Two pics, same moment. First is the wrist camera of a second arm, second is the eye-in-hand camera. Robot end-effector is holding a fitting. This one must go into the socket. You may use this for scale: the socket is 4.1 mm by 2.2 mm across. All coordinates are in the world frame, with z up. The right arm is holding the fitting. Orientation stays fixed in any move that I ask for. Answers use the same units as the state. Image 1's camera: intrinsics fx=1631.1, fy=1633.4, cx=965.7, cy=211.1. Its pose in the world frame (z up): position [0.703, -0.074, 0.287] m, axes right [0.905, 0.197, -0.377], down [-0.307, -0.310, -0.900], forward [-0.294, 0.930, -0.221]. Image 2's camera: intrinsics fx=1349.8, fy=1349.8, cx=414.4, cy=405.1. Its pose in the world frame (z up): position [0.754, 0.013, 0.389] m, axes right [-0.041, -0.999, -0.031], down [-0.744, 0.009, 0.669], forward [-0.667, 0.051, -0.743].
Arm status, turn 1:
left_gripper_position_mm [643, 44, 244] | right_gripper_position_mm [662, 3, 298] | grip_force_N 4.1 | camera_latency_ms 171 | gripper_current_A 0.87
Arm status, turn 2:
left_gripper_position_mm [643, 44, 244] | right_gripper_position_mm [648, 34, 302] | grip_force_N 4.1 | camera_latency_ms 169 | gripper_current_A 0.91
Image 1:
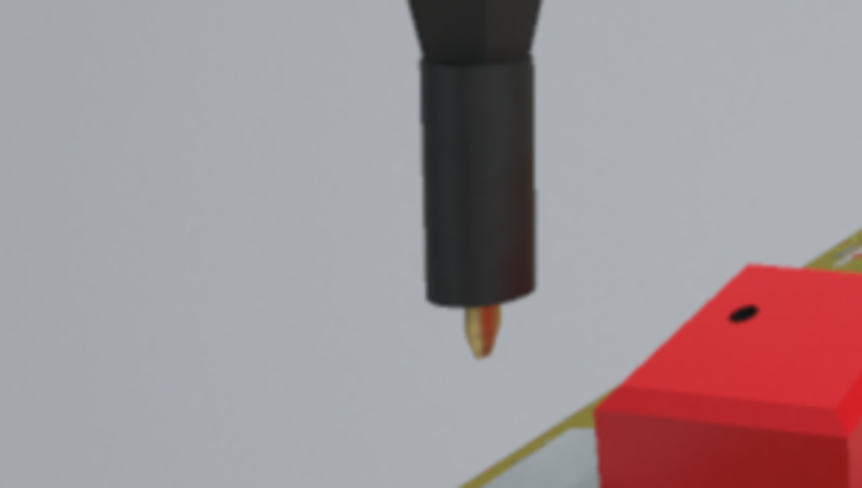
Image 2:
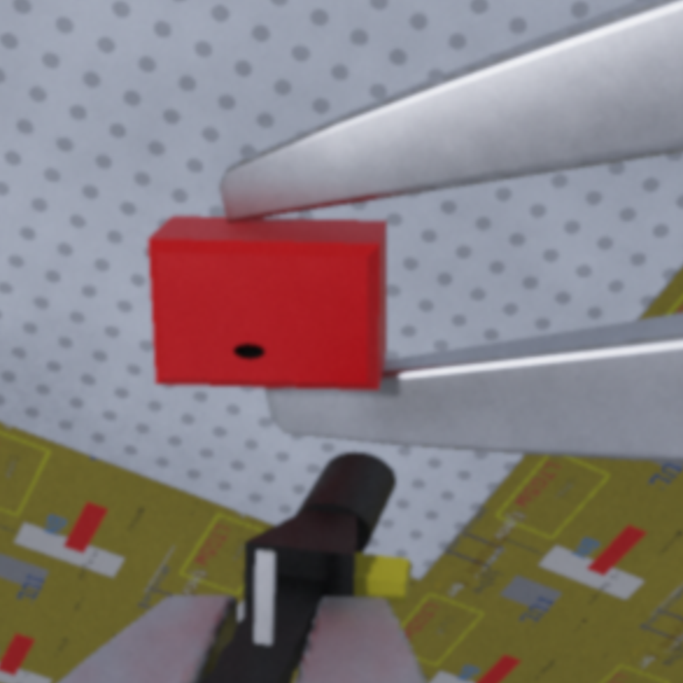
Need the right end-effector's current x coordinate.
648
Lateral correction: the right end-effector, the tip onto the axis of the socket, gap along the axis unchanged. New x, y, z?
[662, 49, 296]
